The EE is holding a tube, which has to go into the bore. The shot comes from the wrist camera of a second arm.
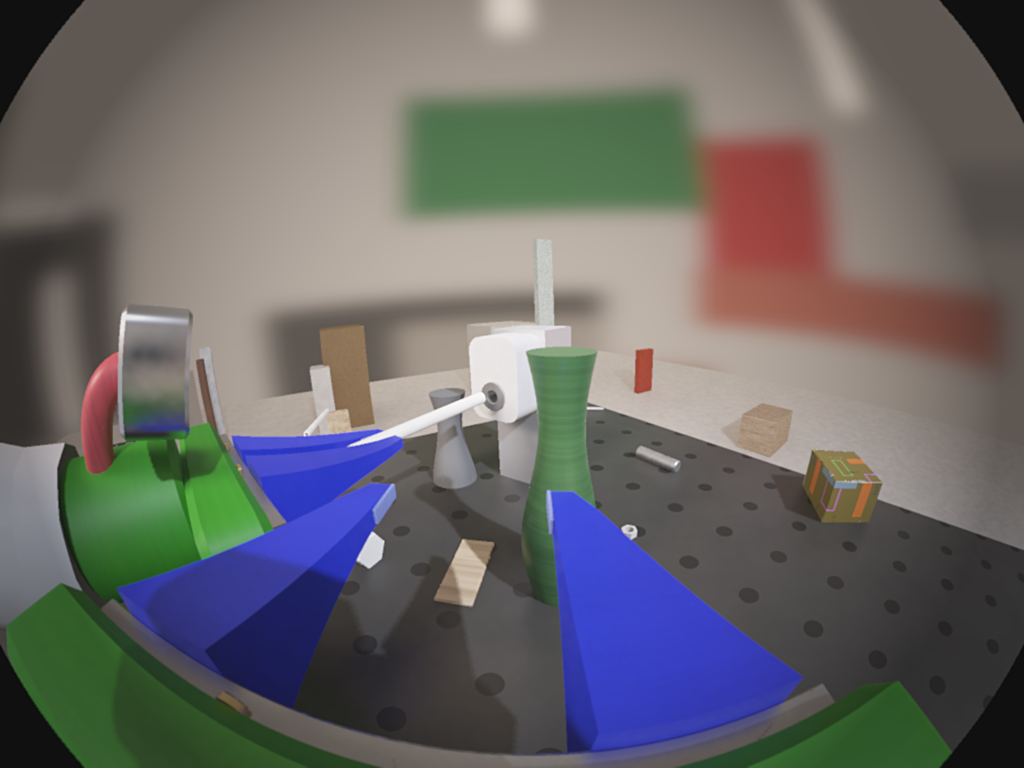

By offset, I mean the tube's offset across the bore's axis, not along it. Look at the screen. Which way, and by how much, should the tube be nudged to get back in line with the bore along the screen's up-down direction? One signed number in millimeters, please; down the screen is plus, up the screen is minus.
+2.0 mm
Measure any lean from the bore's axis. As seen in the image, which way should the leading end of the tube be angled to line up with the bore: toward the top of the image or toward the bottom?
bottom
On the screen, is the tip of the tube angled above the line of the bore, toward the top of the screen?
Yes
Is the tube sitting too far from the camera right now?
Yes
